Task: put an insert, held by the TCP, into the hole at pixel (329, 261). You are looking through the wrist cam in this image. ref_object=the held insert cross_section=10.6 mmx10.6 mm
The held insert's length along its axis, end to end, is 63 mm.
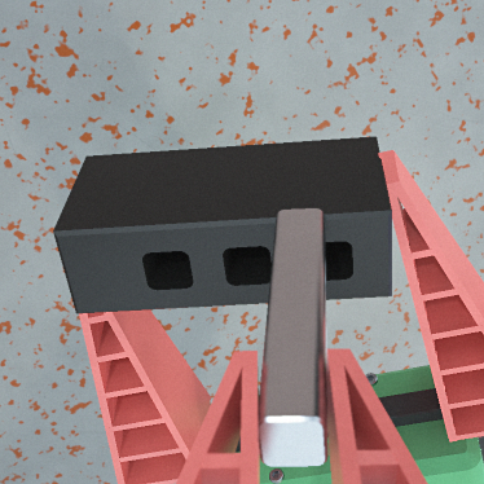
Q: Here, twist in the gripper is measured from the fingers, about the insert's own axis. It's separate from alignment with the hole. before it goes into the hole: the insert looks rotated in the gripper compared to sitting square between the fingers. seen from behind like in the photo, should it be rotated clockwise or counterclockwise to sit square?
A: clockwise

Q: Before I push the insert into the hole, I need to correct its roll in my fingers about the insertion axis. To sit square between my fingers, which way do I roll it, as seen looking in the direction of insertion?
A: Clockwise

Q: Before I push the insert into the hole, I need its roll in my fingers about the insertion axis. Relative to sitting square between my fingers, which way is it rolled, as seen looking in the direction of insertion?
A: Counterclockwise

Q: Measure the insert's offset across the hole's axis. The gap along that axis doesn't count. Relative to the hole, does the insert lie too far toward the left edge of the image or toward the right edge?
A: It lies too far toward the left edge.

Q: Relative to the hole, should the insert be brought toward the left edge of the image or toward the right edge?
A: It should be brought toward the right edge.

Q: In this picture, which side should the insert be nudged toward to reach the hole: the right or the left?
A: It should be nudged toward the right.

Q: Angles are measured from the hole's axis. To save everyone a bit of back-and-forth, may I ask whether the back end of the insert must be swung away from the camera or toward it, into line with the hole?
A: Away

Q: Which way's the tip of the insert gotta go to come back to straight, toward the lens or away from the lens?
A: Toward

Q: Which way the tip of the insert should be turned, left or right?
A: It should be turned to the left.

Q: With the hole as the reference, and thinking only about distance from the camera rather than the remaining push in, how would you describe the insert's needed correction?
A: Further from the camera

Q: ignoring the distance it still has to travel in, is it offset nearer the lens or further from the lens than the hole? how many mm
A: nearer the lens, 10.7 mm
